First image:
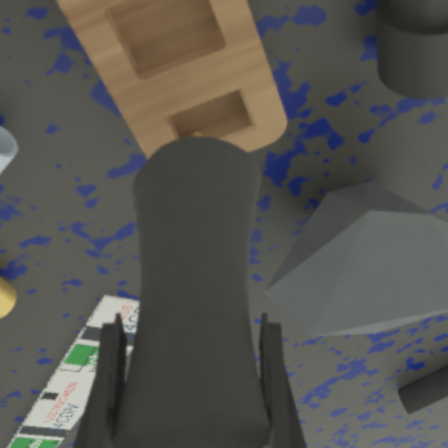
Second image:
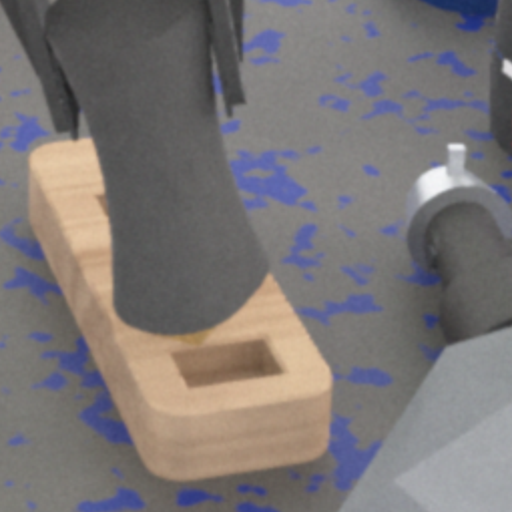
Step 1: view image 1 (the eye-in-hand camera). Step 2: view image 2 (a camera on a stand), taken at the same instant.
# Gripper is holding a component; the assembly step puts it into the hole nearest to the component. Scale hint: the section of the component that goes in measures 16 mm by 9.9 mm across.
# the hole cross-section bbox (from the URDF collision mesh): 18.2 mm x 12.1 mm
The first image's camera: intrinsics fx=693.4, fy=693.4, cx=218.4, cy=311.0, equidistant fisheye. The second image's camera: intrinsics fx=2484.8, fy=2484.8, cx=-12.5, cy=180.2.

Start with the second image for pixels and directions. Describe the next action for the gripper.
Swing the component's rear end 12° right and 4° away from the camera, pivoting on its tip. Twist it 41° clockwise, as seen from its rear end. Move the component 5 mm right and 1 mm away from the camera. Then push it straight in.
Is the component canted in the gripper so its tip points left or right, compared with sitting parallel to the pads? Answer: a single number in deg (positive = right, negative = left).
0
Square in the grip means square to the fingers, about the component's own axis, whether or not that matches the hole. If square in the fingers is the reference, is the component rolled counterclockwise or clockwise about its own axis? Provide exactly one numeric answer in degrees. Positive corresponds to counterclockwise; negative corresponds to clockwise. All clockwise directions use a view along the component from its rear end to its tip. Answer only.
-32
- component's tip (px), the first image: (196, 159)
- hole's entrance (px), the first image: (210, 123)
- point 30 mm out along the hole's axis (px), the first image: (239, 214)
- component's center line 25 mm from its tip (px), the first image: (194, 248)
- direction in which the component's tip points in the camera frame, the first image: [0.00, -0.86, 0.51]
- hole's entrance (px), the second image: (226, 360)
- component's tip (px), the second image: (198, 315)
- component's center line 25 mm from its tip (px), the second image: (173, 203)
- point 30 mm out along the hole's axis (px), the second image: (232, 219)
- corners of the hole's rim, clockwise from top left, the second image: (169, 349), (263, 335), (285, 371), (188, 386)
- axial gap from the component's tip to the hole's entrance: 10 mm
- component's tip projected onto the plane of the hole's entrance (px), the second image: (197, 363)
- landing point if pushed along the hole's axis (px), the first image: (188, 130)
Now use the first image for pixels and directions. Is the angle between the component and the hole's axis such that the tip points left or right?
right
